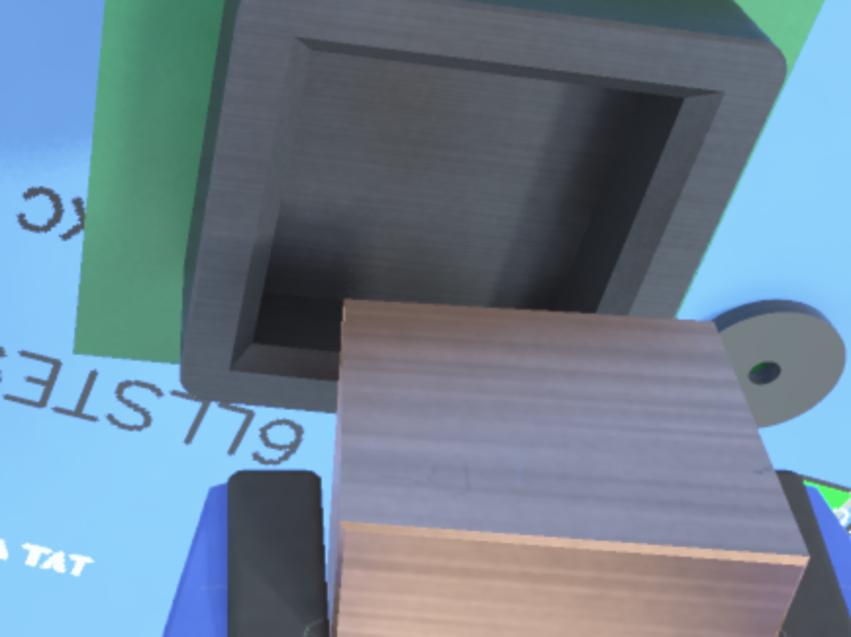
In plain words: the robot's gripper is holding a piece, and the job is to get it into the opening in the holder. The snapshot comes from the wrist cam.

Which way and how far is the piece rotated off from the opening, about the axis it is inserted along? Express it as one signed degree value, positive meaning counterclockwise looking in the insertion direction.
+8°
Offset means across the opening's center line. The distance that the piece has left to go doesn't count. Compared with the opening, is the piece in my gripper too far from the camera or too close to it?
It's too far from the camera.
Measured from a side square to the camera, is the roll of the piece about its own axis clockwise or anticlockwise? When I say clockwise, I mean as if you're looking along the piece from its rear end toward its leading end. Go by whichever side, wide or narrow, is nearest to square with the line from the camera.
Clockwise
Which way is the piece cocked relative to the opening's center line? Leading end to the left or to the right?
Right
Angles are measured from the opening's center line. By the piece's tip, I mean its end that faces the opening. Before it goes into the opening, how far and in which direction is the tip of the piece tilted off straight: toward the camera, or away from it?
2° away from the camera
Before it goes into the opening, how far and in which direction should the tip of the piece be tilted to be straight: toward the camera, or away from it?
2° toward the camera
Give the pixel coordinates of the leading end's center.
(502, 436)
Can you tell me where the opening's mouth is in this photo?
(457, 242)
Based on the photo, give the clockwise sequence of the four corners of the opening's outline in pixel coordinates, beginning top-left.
(313, 61), (693, 109), (574, 390), (252, 357)
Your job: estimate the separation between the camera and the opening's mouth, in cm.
10.2 cm
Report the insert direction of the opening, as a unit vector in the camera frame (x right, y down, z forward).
[-0.01, -0.54, 0.84]
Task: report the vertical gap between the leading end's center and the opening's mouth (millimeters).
13 mm
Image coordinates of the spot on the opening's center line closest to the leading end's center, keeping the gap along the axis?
(487, 342)
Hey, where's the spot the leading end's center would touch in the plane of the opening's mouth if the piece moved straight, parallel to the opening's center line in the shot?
(472, 332)
